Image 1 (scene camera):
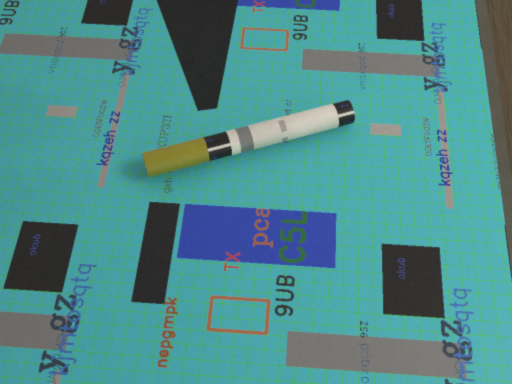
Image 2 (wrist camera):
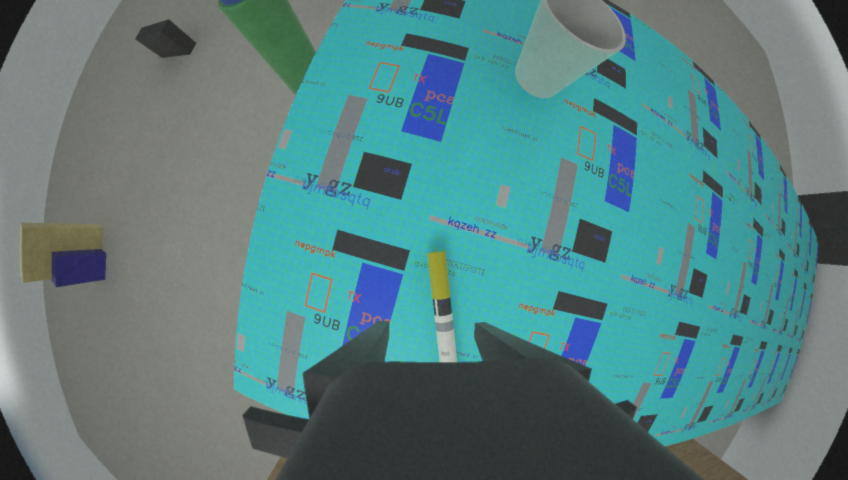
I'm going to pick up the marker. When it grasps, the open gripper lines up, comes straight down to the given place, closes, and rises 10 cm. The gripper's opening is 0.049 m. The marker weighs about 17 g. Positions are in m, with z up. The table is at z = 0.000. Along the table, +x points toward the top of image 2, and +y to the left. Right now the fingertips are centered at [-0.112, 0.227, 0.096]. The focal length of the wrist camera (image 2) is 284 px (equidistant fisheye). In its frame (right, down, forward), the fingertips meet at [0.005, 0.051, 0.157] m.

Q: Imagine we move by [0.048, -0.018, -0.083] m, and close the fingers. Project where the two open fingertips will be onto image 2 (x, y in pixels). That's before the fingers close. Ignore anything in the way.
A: [419, 241] and [477, 243]

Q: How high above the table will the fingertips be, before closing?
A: 0.013 m

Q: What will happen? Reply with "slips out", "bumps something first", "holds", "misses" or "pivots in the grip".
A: misses

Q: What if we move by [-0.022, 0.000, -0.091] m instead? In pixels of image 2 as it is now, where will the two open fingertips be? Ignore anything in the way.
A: [399, 318] and [453, 319]

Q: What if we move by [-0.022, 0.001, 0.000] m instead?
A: [388, 361] and [470, 362]
